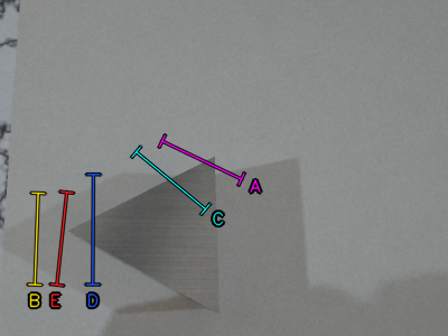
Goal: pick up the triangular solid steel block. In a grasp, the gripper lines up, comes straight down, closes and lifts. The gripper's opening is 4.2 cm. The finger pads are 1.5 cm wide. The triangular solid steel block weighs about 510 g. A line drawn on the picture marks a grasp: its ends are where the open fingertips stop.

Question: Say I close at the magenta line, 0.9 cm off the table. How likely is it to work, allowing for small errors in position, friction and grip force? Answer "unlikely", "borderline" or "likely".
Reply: unlikely
